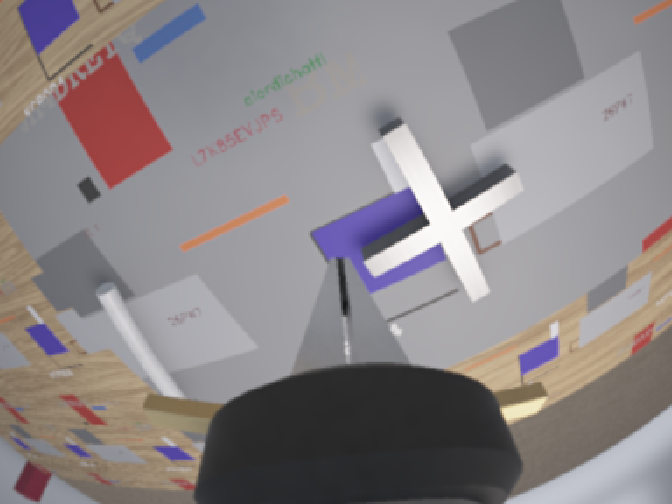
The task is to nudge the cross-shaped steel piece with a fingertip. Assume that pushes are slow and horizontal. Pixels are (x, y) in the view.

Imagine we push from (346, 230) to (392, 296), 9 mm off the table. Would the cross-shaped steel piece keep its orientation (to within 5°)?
No
